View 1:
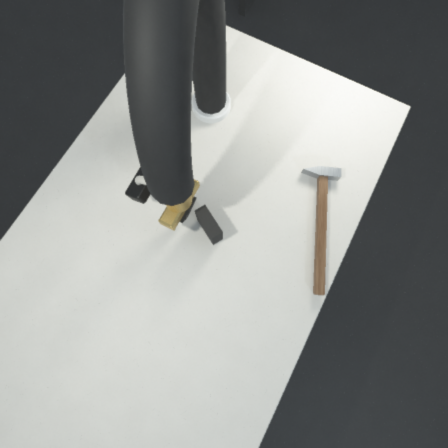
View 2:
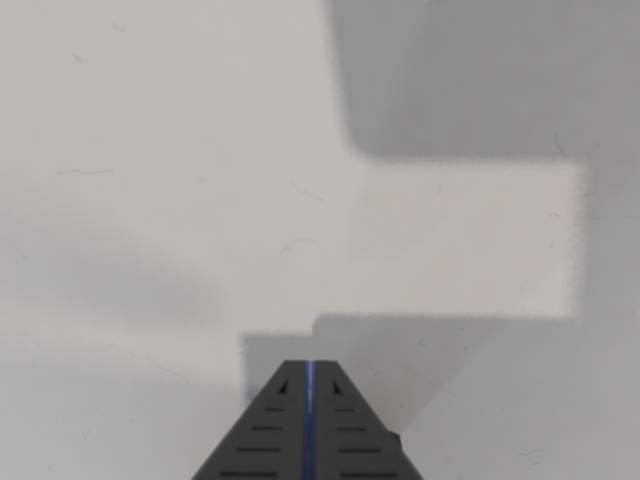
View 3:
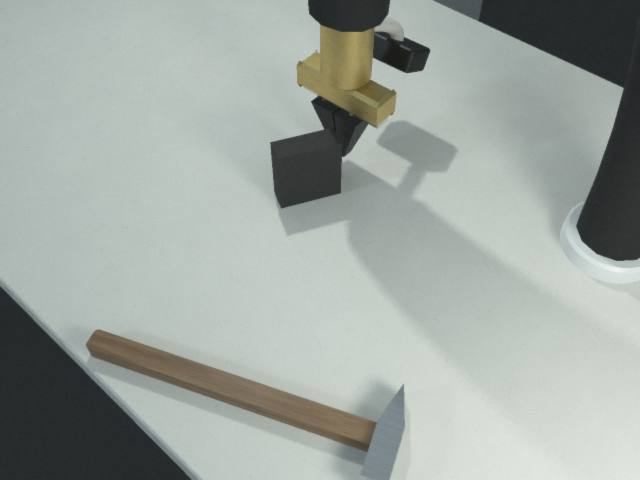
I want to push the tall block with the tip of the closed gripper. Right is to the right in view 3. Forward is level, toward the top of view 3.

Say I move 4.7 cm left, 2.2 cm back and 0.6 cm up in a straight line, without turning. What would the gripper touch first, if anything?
The tall block
